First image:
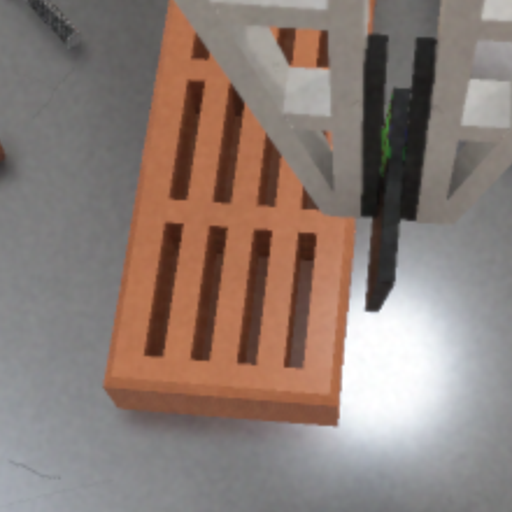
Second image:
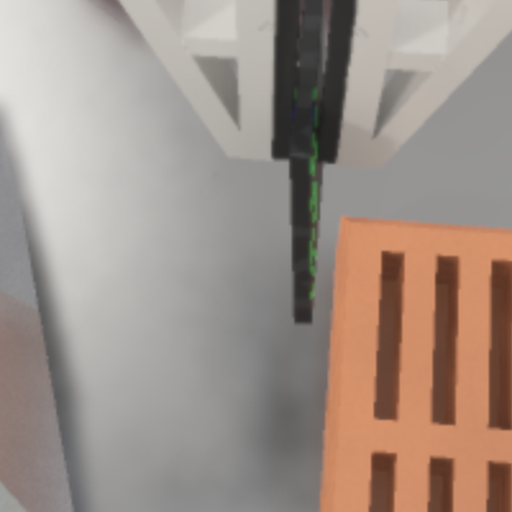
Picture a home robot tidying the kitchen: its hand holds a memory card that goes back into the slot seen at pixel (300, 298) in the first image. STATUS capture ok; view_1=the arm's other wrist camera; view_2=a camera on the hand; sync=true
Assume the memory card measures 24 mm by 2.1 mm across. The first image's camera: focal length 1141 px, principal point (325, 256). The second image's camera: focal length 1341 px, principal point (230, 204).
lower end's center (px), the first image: (378, 231)
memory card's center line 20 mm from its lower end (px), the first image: (387, 204)
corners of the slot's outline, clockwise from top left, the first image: (298, 232), (317, 233), (303, 368), (283, 367)
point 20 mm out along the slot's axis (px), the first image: (295, 253)
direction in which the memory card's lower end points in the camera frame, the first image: [-0.01, 0.16, 0.99]
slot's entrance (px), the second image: (389, 333)
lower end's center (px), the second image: (309, 240)
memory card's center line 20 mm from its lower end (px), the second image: (308, 137)
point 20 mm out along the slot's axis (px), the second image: (403, 289)
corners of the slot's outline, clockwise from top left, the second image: (381, 250), (405, 252), (397, 420), (373, 418)
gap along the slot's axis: 0.0327 m
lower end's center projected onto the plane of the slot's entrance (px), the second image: (301, 320)
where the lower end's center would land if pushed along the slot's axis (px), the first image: (373, 309)
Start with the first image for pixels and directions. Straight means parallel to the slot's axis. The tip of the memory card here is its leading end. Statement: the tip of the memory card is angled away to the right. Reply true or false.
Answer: false
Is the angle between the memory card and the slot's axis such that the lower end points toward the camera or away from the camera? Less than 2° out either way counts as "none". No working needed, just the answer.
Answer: away
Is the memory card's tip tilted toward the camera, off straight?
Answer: No.
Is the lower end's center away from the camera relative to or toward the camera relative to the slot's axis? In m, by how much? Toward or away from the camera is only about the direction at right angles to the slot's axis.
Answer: 0.0023 m toward
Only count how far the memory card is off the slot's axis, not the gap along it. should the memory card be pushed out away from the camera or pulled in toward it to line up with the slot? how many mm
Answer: pushed out away from the camera, 2.3 mm
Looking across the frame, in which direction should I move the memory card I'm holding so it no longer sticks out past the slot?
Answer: To the left.
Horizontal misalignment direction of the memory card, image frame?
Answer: right
